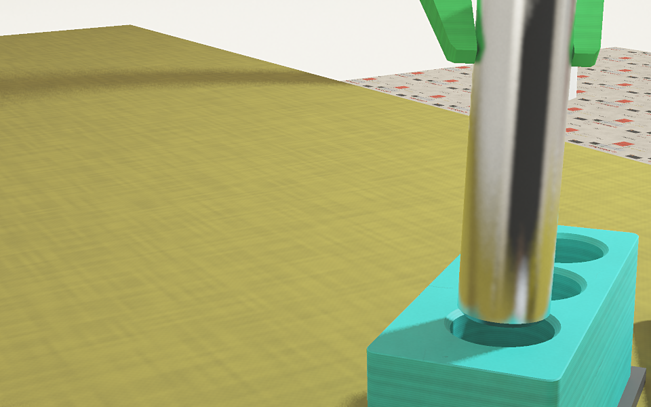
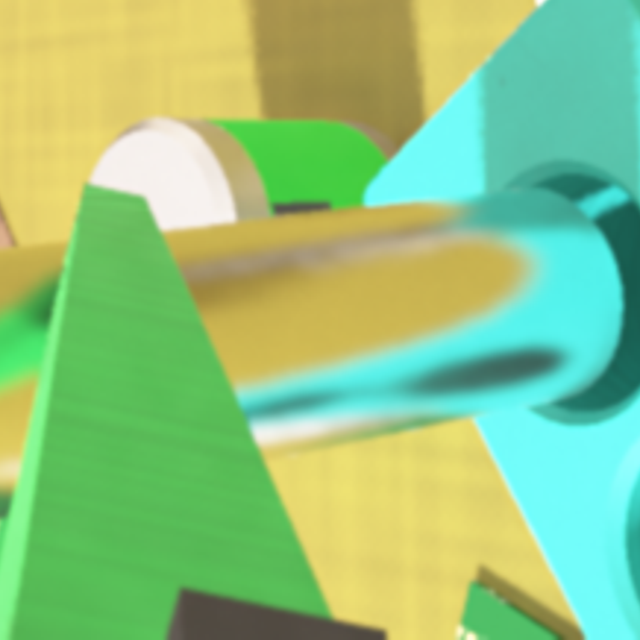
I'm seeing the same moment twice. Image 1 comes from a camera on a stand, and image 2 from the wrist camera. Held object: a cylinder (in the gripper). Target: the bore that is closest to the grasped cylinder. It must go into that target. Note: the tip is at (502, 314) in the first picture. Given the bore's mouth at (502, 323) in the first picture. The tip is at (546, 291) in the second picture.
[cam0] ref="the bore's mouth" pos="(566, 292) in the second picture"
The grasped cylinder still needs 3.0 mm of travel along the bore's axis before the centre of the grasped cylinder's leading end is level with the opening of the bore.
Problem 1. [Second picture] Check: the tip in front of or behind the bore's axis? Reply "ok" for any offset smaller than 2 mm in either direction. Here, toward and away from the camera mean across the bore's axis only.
ok
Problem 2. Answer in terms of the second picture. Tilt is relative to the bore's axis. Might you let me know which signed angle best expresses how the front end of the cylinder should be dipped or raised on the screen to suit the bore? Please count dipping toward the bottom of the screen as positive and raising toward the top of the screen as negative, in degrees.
+4°
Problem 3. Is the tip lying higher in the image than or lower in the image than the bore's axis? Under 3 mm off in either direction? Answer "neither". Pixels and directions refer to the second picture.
neither
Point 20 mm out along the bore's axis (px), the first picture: (503, 253)
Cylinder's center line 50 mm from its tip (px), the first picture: (516, 130)
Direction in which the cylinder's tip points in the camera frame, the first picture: [-0.03, 0.97, 0.23]
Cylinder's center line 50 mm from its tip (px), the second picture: (227, 343)
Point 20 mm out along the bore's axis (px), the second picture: (448, 298)
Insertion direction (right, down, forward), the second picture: [0.79, 0.07, 0.62]
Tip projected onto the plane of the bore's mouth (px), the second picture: (563, 290)
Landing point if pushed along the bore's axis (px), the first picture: (502, 324)
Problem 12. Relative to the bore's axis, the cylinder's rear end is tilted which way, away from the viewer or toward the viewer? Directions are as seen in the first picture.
Away
